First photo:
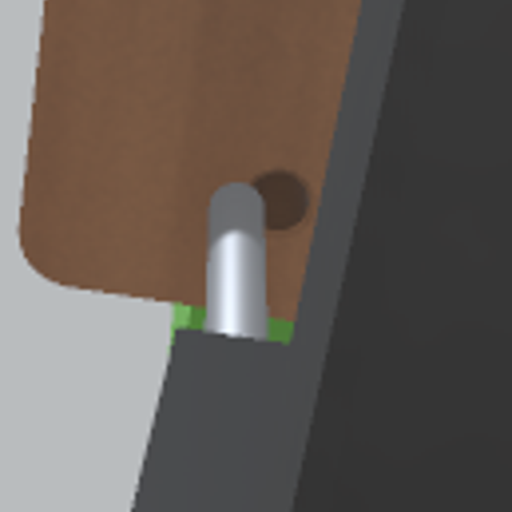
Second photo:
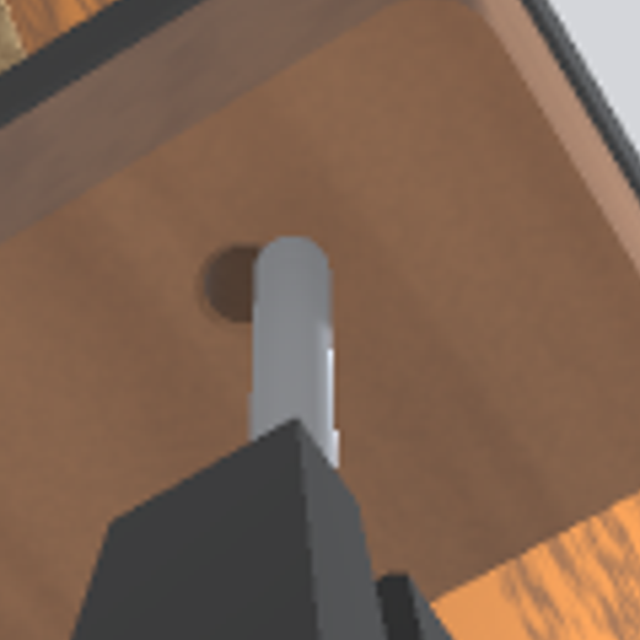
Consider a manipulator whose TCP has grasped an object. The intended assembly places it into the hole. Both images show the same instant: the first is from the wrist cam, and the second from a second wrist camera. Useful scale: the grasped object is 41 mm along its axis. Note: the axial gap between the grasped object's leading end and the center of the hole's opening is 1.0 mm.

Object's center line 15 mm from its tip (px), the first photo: (236, 294)

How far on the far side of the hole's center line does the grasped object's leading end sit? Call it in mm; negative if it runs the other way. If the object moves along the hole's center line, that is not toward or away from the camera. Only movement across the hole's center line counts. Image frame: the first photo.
-0.5

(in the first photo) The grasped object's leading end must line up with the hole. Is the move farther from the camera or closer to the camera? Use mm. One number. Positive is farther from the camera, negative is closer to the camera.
+0.5
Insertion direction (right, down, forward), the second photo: [0.00, -0.53, 0.85]
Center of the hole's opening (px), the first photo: (278, 204)
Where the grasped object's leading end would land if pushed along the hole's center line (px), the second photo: (292, 259)
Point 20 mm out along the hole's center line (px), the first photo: (283, 327)
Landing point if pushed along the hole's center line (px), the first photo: (236, 199)
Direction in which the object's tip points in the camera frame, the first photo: [0.00, -0.53, 0.85]
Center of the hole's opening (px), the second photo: (245, 289)
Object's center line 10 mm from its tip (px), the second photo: (292, 344)

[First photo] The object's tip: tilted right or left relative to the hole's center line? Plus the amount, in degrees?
0°
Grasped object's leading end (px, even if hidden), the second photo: (292, 266)
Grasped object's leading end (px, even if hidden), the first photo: (236, 205)
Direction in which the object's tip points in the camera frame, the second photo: [0.00, -0.53, 0.85]

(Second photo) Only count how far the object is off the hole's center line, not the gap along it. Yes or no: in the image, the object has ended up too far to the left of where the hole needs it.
No
